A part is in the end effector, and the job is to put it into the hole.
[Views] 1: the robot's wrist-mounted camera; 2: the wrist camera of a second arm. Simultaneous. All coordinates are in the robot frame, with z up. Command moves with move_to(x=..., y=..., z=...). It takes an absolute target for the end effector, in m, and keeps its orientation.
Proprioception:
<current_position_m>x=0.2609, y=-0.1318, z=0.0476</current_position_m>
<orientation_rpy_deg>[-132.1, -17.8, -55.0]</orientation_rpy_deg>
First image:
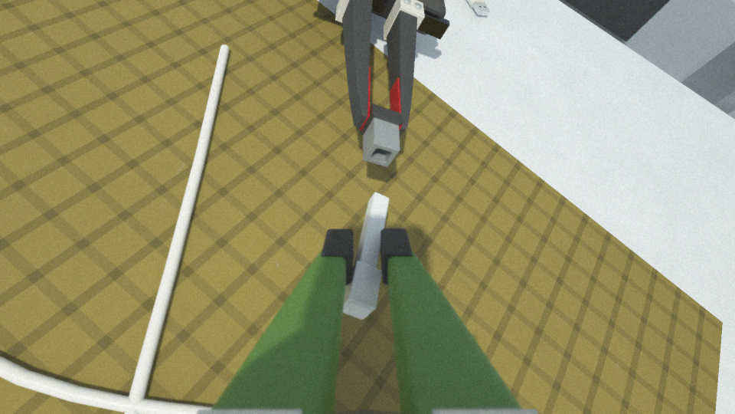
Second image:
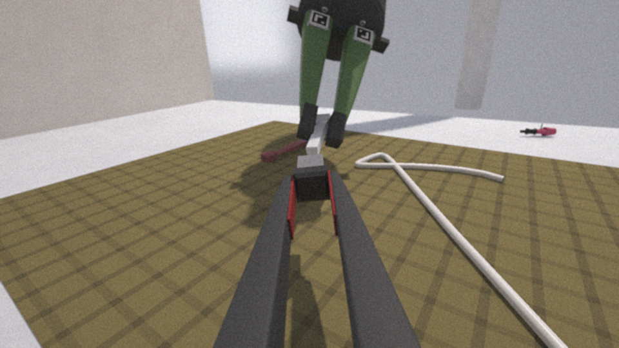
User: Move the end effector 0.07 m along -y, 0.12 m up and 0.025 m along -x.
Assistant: move_to(x=0.2359, y=-0.2018, z=0.1676)
